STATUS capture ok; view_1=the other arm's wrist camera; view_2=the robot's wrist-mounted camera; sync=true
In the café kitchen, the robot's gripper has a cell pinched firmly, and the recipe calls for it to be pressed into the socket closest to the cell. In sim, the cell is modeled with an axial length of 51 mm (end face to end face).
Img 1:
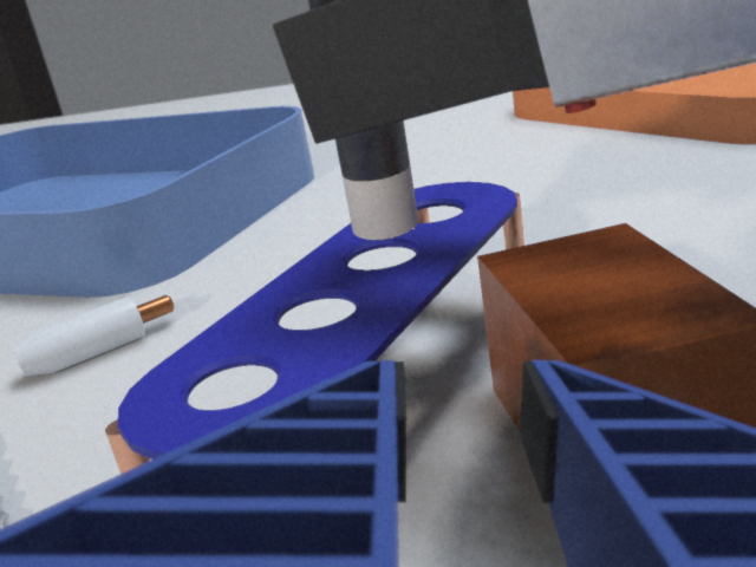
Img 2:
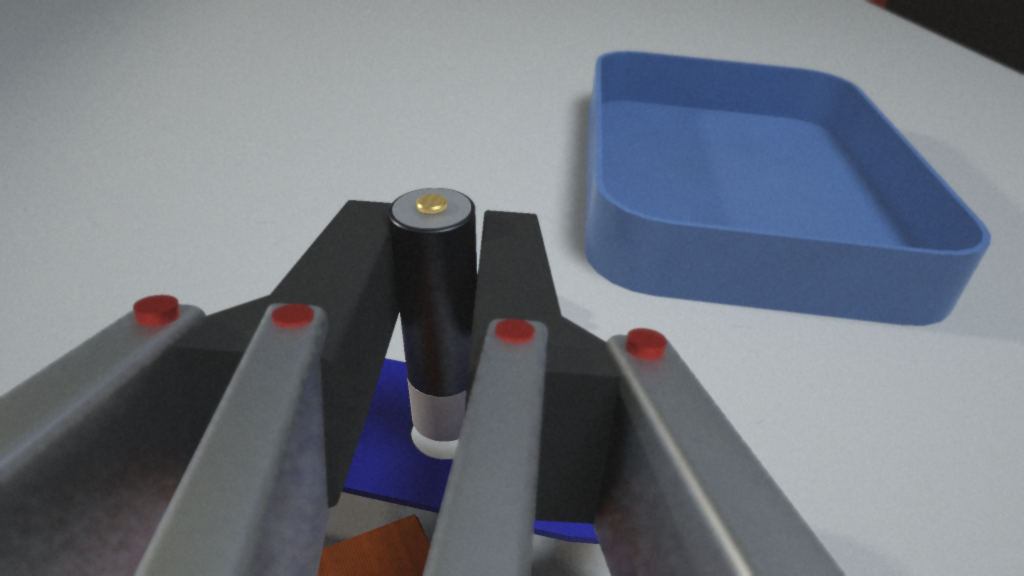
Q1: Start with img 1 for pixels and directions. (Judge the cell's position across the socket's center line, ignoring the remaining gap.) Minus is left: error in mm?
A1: 2.0 mm

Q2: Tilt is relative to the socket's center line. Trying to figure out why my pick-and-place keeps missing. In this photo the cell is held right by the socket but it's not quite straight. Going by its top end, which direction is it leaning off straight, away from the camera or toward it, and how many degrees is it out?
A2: Toward the camera, 4°

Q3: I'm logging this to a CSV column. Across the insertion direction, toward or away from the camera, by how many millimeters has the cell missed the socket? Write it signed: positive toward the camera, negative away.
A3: 0.7

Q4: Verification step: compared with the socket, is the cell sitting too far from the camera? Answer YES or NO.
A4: NO

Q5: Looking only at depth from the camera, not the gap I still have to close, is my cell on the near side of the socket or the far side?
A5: It's on the near side.
